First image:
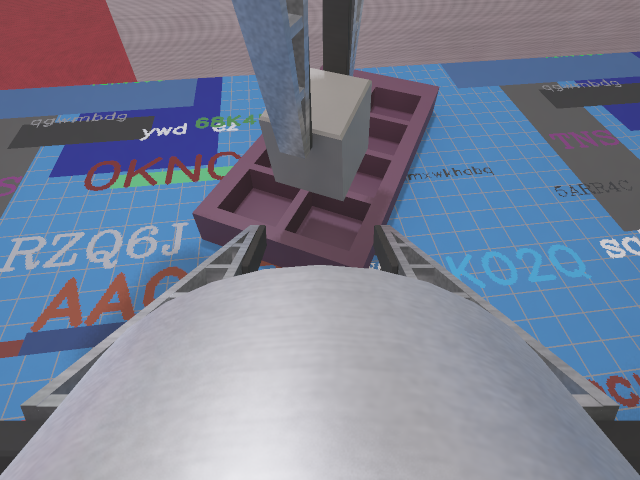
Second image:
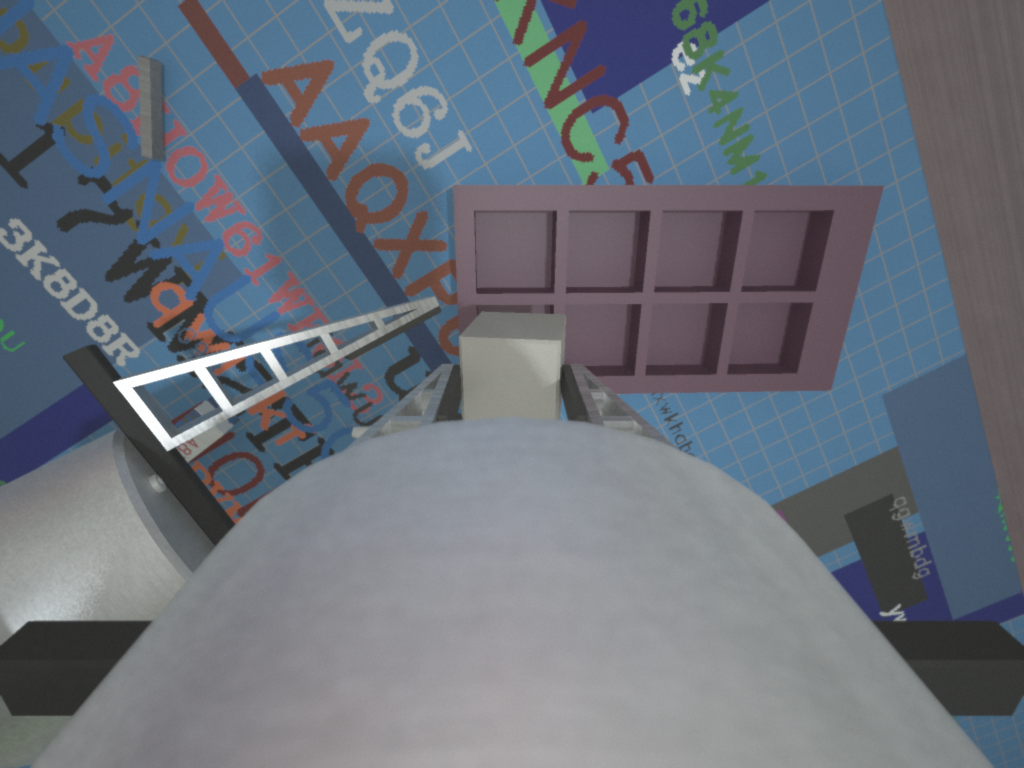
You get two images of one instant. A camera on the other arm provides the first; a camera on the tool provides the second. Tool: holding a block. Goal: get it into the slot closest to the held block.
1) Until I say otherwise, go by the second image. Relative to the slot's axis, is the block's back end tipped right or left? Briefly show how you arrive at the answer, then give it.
Leading end at (523, 352)
30 mm back along its center line: (509, 385)
If it were straight, that would be at (530, 386)
The difference has a component of 19.7 px left
At about 3.63 px/mm, that's 19.7 / 3.63 = 5.4 mm
Its back end leans asin(5.4 / 30) = 10° that way, so its leading end points right
=> Left

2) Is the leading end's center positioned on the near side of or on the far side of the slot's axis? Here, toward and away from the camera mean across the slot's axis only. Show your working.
The second image: leading end at (523, 352), slot at (515, 342)
The first image: leading end at (322, 165), slot at (329, 216)
Let g be the gap along the axis, d the offset away from the second image's camera, and s the offset to the right in the second image
s ≈ 2.2 mm
In the second image it looks 3.9 mm out along the axis: 0.29 g + 0.96 d - 0.02 s = 3.9
In the first image it looks 19.5 mm out along the axis: 0.68 g - 0.13 d + 0.72 s = 19.5
Solving: g = 25.7 mm, d = -3.6 mm
=> Near side

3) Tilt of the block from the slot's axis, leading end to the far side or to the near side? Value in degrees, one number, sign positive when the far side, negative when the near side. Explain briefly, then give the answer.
Leading end at (523, 352)
30 mm back along its center line: (509, 385)
If it were straight, that would be at (530, 386)
The difference has a component of 3.5 px to the near side
At about 3.37 px/mm, that's 3.5 / 3.37 = 1.0 mm
Its back end leans asin(1.0 / 30) = 2° that way, so its leading end points to the far side
=> +2
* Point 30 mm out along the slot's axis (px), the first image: (330, 161)
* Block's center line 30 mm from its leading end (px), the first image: (316, 102)
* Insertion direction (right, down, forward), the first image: [0.00, 0.64, 0.77]
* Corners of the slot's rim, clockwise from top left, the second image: (476, 305), (554, 304), (551, 376), (478, 377)
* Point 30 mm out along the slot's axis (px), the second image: (519, 368)
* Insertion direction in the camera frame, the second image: [-0.04, -0.36, 0.93]
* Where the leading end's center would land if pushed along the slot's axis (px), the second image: (519, 332)
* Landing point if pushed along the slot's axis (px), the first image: (322, 211)

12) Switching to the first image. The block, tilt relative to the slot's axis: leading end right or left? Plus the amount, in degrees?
Right, 4 deg
